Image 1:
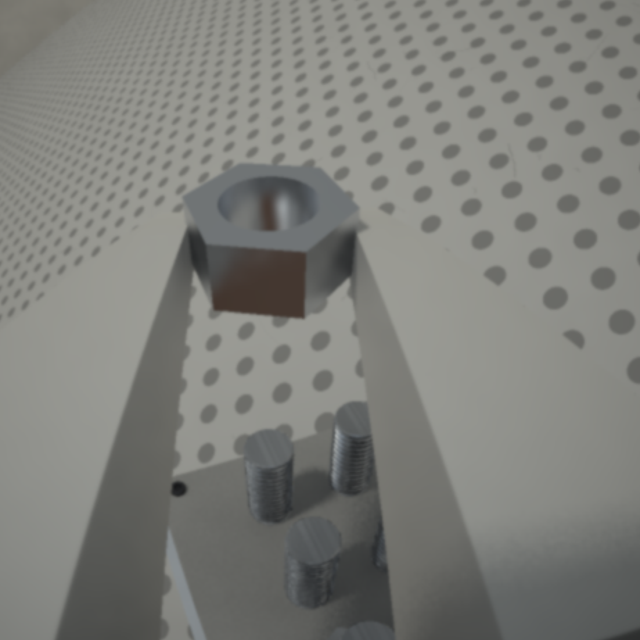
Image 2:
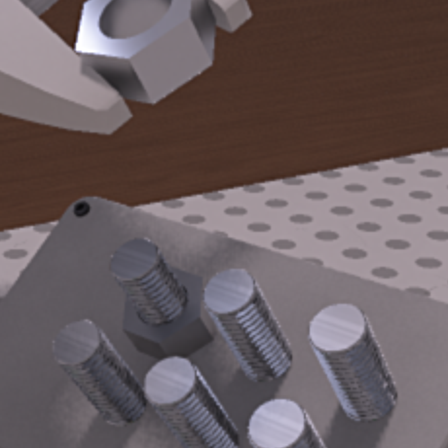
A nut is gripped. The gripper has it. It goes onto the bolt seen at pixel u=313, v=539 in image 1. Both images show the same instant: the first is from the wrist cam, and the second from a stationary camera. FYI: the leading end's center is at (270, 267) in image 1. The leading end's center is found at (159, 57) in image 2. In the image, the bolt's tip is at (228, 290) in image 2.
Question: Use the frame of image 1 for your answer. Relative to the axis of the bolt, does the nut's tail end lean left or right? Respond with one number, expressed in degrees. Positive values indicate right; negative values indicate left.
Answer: 0
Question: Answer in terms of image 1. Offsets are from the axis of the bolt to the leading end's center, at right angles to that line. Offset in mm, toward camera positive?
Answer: -5.6 mm
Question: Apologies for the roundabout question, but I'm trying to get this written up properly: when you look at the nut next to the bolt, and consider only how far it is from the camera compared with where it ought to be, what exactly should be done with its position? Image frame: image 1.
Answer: Move it closer to the camera
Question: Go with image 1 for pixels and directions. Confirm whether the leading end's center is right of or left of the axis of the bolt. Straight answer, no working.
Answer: left
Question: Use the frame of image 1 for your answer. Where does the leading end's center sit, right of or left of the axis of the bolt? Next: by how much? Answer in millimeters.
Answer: left, 8.0 mm
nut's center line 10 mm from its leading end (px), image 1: (269, 203)
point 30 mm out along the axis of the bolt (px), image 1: (320, 458)
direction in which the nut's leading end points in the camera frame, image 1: [0.02, 0.82, 0.57]
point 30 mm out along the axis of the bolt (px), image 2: (178, 201)
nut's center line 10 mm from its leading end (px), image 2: (135, 10)
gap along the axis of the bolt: 64.9 mm
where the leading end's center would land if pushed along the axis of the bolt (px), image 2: (274, 282)
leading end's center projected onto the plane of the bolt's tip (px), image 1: (275, 515)
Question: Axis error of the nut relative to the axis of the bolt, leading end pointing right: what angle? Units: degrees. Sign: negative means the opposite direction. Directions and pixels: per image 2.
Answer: +1
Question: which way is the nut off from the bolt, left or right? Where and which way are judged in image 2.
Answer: right
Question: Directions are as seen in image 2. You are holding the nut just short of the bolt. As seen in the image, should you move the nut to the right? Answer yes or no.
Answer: No
